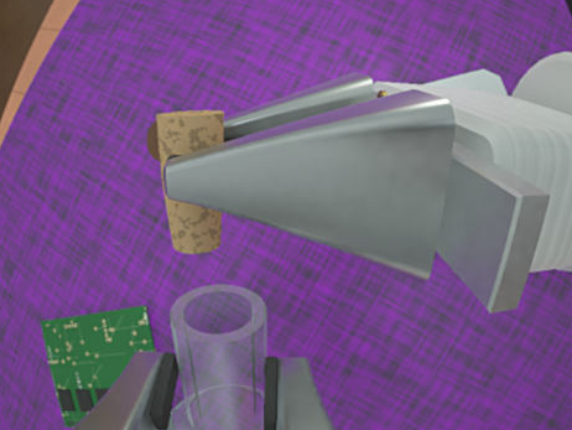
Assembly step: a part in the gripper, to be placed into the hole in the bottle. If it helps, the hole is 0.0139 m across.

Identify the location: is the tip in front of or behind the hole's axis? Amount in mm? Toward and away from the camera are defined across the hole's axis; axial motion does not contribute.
Behind, 19.6 mm

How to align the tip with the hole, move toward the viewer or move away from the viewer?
Toward

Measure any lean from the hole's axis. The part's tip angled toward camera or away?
toward

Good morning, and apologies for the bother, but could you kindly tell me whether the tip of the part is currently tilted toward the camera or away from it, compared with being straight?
Toward

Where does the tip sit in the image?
(197, 244)

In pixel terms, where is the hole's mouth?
(218, 311)

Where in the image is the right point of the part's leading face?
(220, 242)

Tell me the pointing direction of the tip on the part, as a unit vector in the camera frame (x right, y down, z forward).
[0.00, 0.94, 0.33]

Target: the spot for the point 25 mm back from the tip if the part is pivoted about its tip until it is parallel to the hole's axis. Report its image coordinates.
(189, 136)

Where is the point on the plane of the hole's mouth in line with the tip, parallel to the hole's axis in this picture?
(198, 262)

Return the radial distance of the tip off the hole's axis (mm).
19.9 mm
